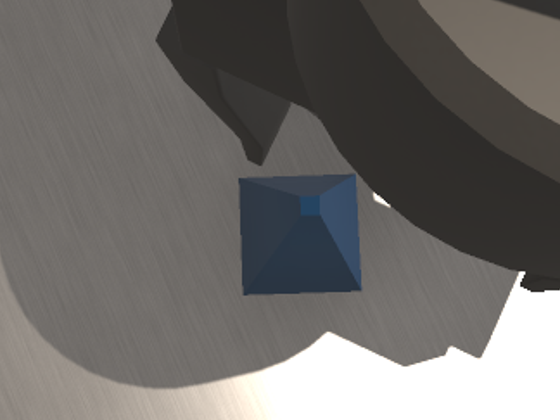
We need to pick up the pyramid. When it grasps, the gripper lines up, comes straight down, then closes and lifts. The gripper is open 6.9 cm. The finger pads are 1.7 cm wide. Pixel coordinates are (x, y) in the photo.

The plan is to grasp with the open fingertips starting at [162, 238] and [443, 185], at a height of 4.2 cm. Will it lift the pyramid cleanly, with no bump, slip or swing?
Yes.
